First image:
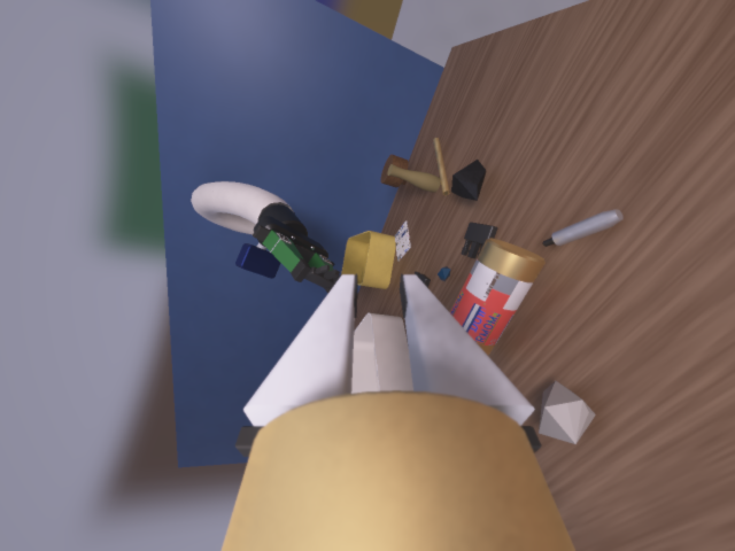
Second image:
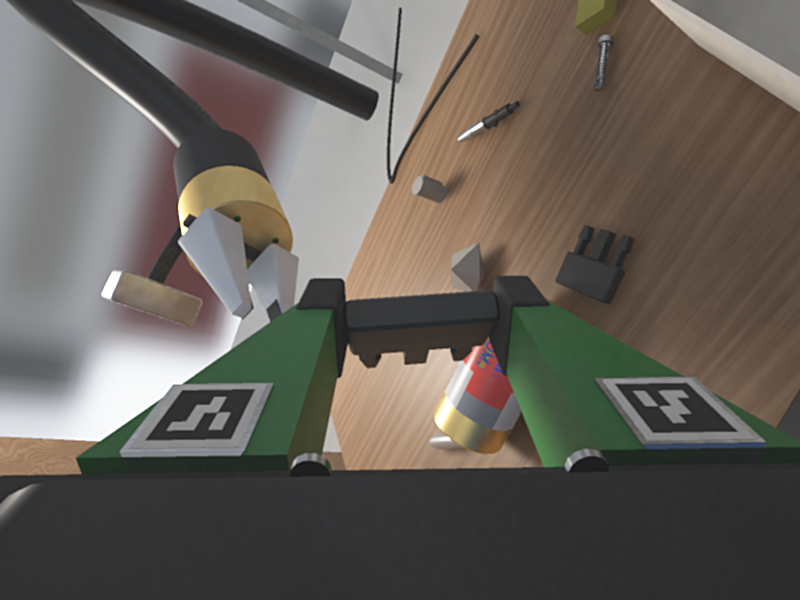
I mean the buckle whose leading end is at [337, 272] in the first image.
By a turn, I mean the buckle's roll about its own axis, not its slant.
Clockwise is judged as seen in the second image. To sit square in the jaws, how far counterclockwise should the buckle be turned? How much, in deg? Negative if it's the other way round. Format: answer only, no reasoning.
-4
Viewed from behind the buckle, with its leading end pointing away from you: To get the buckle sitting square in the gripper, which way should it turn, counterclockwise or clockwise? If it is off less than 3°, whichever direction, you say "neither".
Clockwise
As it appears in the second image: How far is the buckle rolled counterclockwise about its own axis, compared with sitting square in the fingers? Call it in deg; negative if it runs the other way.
+4
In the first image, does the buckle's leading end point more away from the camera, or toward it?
Toward
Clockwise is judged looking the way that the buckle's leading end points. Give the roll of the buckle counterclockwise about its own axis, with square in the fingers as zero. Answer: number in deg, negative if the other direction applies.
+4
